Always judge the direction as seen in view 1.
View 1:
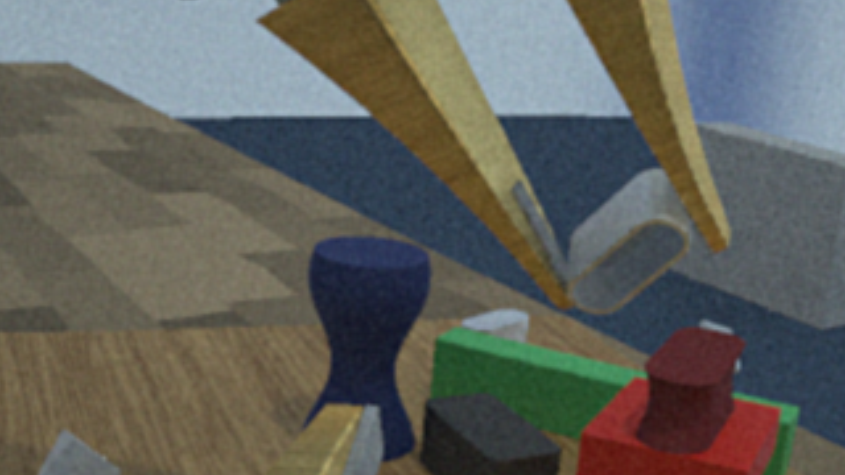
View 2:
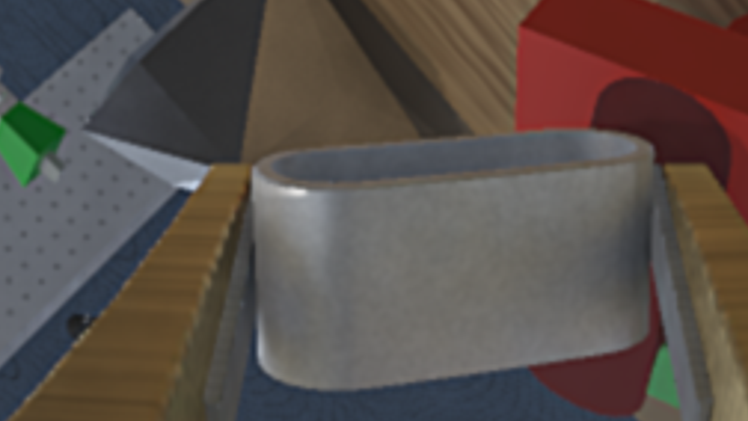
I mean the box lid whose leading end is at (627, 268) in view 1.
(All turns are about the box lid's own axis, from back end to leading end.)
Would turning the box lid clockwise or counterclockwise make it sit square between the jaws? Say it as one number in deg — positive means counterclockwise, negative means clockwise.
-21
